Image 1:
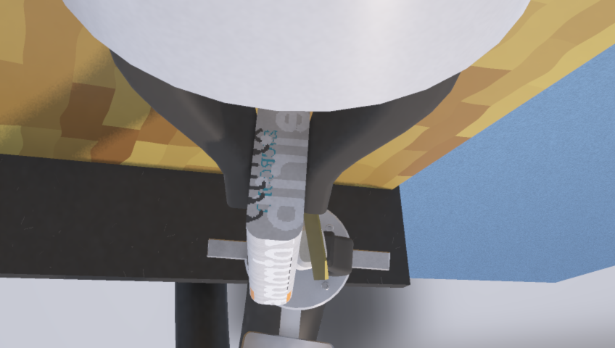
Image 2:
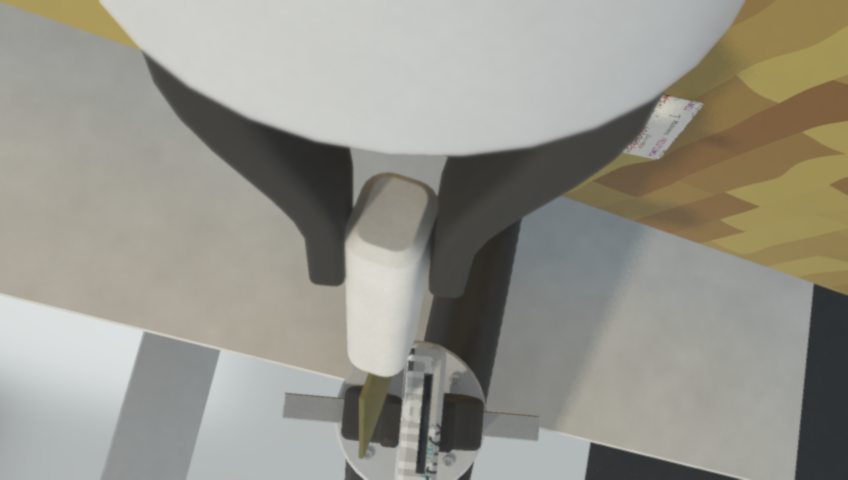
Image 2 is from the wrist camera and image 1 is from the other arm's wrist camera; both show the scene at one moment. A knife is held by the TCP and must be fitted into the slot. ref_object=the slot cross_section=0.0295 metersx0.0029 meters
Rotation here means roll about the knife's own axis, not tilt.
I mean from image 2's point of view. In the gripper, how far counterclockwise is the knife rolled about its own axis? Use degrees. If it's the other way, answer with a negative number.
-14
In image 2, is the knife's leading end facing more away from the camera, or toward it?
away
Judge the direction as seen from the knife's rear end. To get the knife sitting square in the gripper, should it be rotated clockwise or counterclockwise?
counterclockwise
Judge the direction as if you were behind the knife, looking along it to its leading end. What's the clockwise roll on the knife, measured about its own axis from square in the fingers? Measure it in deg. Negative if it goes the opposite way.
14
